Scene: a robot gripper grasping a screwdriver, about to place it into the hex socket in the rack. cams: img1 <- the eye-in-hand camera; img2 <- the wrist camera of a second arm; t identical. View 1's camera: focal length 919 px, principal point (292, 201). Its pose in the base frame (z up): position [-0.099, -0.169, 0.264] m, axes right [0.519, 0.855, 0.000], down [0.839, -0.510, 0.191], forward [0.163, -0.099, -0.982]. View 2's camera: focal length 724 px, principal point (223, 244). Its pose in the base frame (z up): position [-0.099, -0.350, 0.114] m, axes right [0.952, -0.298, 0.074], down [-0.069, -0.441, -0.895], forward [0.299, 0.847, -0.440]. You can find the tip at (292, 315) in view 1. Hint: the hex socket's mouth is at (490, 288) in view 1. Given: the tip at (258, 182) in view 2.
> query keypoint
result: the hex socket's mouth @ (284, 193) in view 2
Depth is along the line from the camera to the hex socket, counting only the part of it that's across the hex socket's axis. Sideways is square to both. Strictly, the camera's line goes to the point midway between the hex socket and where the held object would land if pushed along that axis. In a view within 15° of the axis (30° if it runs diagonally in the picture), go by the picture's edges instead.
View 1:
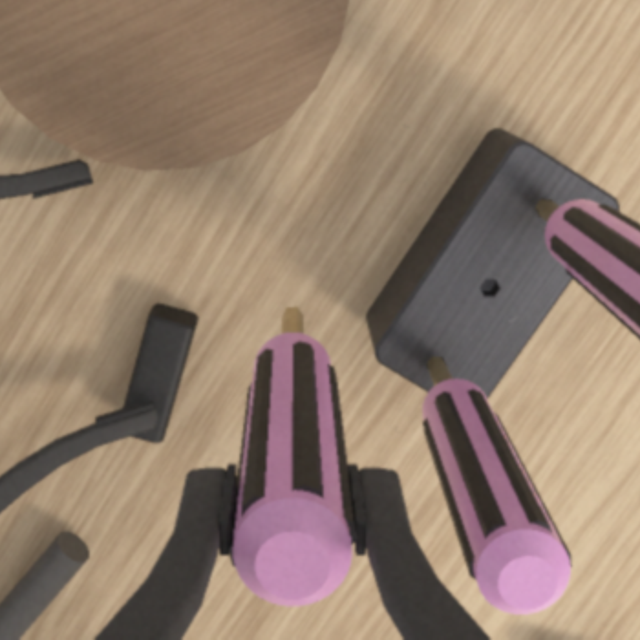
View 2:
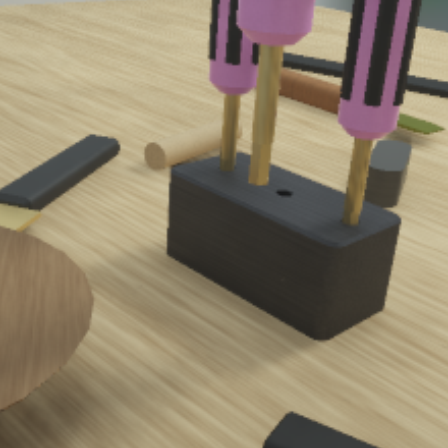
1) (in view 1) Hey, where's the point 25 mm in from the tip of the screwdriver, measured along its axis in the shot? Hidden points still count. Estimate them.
(292, 352)
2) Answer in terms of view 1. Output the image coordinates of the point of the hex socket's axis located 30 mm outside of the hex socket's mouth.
(517, 325)
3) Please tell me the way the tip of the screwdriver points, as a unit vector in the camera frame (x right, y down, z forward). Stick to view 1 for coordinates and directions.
[0.00, -0.19, 0.98]
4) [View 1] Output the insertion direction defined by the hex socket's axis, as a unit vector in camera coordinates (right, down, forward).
[0.00, -0.19, 0.98]
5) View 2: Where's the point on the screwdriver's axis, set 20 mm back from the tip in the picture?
(266, 97)
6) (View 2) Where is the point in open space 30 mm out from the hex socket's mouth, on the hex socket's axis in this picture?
(295, 97)
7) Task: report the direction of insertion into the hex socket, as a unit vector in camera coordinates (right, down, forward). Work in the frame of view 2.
[-0.07, 0.90, 0.44]
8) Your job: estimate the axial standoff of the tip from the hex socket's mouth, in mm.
22.4
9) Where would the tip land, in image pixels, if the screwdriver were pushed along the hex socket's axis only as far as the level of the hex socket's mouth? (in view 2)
(249, 267)
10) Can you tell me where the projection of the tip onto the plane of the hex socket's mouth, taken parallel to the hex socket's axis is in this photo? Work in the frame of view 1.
(292, 288)
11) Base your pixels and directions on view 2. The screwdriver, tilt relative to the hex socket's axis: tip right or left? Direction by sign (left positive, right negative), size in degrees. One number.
0.0
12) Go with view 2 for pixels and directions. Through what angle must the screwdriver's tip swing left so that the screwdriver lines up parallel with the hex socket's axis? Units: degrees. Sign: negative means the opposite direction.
0.0
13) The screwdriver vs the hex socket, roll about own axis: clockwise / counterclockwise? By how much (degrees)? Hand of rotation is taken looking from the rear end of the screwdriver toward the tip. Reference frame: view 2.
8.7 degrees counterclockwise
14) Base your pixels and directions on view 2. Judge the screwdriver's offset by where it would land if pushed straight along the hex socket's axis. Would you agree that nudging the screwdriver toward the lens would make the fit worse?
Yes
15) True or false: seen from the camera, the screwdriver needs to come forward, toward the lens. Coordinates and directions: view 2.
False
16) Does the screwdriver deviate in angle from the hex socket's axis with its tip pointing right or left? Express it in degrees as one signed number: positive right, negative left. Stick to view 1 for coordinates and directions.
0.0
